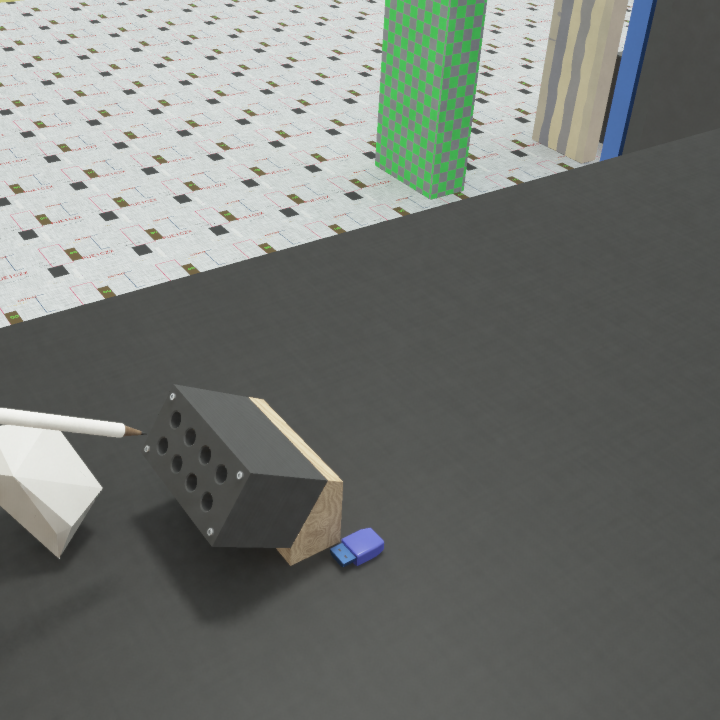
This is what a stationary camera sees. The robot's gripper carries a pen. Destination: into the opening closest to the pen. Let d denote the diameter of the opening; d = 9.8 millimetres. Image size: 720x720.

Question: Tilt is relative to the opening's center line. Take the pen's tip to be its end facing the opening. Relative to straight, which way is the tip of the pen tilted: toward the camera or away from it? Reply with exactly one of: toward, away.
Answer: away
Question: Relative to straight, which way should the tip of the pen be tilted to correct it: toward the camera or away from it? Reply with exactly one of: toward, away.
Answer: toward
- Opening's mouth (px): (189, 437)
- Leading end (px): (146, 433)
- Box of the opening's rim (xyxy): [184, 428, 195, 445]
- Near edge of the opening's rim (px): (194, 437)
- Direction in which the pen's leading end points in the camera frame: [0.63, 0.16, 0.76]
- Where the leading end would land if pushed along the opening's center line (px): (188, 438)
